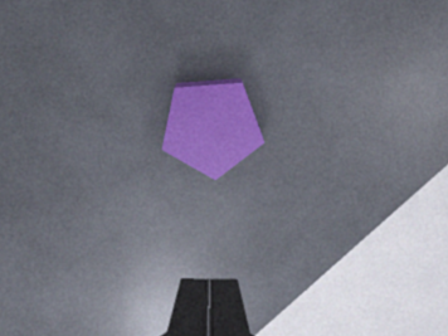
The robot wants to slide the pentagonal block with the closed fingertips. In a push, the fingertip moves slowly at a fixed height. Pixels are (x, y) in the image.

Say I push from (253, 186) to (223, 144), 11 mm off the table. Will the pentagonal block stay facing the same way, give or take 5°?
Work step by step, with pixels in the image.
In the image, it goes mostly up.
The center of mass is at (211, 126).
The push's line passes through the center of mass.
Pushing up, through the center of mass, slides it with almost no turn.
Answer: Yes
